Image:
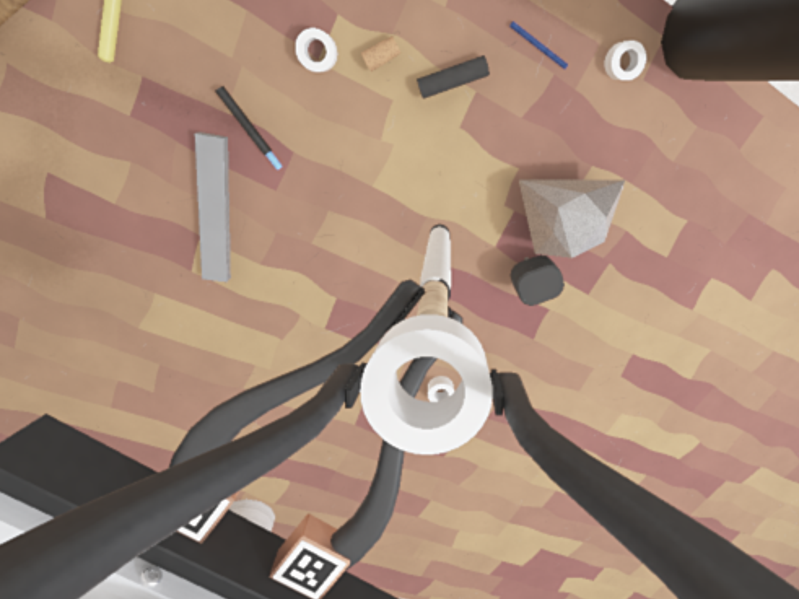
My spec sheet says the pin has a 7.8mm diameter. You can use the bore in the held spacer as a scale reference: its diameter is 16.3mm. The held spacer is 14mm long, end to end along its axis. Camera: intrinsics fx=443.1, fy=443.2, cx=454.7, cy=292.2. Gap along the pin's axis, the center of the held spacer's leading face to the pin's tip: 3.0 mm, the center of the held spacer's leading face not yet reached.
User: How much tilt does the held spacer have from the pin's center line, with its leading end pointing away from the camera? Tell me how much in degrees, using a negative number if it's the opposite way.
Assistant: 8
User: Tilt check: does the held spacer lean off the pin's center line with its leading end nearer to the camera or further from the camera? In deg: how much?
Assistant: Further, 8°
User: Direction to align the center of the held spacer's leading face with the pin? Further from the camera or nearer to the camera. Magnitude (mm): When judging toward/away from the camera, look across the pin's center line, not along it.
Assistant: Nearer, 11 mm
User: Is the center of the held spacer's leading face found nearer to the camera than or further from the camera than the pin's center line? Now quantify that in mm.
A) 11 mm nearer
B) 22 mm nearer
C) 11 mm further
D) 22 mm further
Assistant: C
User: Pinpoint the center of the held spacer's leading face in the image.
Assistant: [429, 369]
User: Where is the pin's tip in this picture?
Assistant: [431, 324]
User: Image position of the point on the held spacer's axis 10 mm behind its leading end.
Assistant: [427, 385]
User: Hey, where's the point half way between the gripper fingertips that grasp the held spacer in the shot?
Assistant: [428, 374]
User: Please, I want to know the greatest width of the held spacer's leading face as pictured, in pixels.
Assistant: 114 px
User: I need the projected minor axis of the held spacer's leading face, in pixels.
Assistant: 108 px
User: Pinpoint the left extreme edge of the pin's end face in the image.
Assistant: [415, 322]
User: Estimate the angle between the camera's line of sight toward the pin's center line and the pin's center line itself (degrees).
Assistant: 22°
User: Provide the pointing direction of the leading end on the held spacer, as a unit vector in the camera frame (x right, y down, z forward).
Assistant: [-0.01, -0.17, 0.98]
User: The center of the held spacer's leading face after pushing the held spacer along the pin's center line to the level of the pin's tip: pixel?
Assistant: [430, 364]
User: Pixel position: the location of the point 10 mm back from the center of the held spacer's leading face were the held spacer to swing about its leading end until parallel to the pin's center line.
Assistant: [428, 391]
